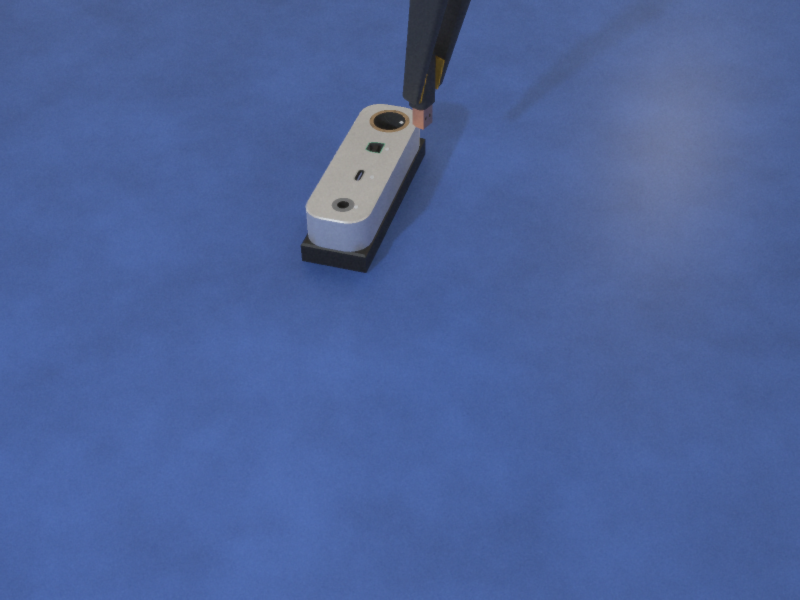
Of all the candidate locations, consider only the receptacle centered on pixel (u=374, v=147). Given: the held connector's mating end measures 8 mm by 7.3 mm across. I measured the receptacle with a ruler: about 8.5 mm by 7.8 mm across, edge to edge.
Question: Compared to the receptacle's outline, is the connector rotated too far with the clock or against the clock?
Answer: with
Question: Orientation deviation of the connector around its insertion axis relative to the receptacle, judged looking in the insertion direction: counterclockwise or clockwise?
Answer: clockwise
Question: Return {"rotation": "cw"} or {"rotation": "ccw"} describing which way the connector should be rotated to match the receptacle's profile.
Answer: {"rotation": "ccw"}
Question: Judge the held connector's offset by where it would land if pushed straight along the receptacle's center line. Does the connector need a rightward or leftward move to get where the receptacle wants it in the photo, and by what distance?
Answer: Leftward, 23.9 mm
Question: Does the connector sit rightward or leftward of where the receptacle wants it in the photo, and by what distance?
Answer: Rightward, 23.9 mm
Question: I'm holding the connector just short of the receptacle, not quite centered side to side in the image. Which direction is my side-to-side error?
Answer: Rightward.
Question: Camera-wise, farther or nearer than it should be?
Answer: Nearer
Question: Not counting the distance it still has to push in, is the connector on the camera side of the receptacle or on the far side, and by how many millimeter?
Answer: On the camera side, 8.8 mm.
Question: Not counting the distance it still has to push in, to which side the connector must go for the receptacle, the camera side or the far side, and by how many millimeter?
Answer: To the far side, 8.8 mm.
